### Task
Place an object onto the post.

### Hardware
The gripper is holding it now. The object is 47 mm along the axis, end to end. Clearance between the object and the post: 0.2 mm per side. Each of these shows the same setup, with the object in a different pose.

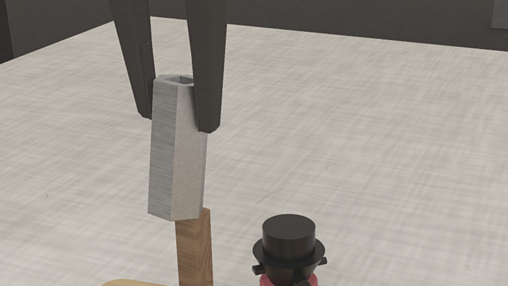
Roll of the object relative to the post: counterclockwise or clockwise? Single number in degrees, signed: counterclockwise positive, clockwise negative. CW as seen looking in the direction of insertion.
0
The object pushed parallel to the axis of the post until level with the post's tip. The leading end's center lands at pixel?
(175, 215)

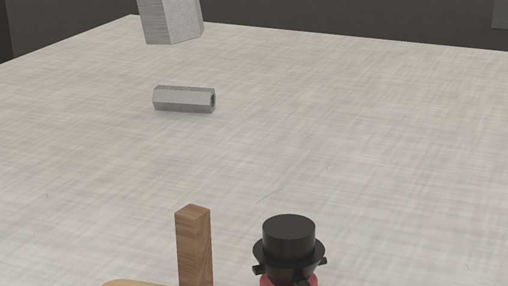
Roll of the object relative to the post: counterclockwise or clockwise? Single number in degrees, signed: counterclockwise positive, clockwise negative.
+2
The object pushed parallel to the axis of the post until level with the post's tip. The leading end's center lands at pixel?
(186, 209)

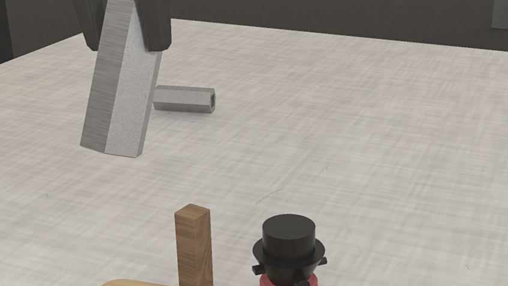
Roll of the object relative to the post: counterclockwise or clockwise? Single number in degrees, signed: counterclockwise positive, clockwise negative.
+1
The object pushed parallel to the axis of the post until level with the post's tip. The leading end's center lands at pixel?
(120, 236)

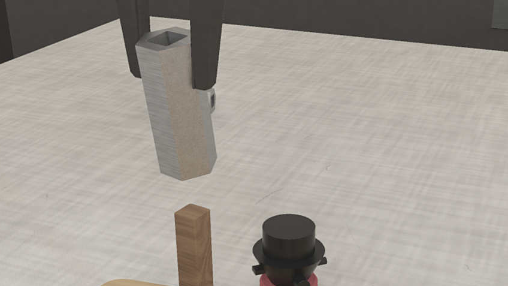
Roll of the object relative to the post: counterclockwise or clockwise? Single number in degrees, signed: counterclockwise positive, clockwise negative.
-6
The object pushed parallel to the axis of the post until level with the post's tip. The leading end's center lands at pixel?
(191, 211)

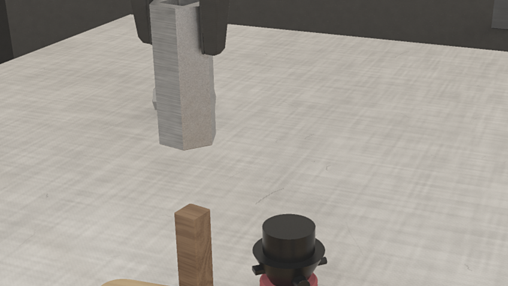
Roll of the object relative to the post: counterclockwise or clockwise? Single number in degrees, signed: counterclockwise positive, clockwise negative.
0
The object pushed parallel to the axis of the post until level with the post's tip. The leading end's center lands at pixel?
(192, 211)

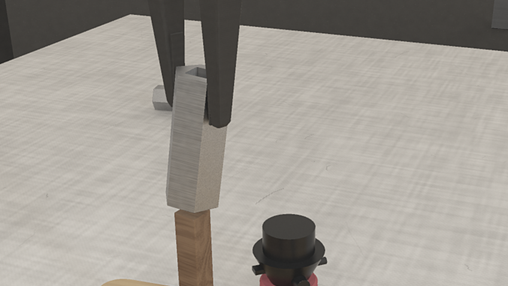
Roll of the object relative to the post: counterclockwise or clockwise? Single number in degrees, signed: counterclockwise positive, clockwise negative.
+13
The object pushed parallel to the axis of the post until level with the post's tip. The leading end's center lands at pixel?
(192, 211)

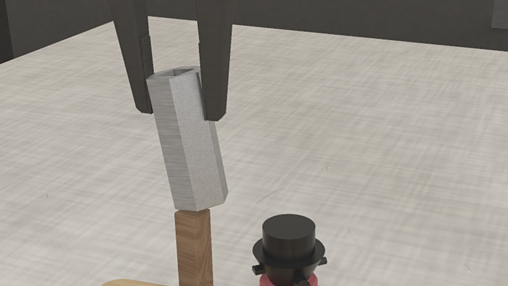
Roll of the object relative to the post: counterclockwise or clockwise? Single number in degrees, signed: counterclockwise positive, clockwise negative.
-1
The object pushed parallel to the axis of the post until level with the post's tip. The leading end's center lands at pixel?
(202, 209)
